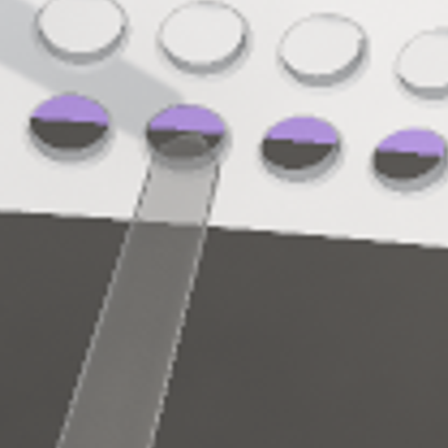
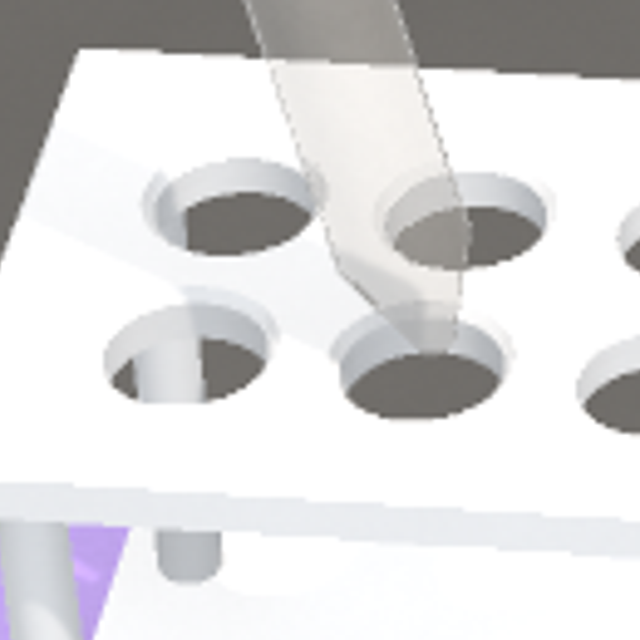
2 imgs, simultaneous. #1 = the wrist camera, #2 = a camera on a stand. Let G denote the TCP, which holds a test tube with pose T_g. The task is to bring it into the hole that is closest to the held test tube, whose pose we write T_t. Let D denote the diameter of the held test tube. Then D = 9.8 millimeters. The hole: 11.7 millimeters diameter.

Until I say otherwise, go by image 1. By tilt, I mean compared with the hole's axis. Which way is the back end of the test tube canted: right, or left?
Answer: It's canted left.
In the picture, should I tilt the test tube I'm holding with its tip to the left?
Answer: Yes
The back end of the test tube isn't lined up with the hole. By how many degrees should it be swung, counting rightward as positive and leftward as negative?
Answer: +11°
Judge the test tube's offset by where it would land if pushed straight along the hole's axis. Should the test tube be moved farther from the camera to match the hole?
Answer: Yes
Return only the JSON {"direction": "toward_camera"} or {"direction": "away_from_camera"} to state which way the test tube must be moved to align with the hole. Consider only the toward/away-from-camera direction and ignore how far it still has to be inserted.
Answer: {"direction": "away_from_camera"}
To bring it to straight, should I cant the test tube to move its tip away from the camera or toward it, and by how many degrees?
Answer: Tip toward the camera, 6°
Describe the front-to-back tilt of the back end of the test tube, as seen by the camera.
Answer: Leaning toward the camera
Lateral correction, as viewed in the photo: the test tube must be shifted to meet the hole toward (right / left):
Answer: Left
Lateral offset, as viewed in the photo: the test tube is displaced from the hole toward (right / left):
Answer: Right
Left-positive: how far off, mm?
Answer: -1.2 mm
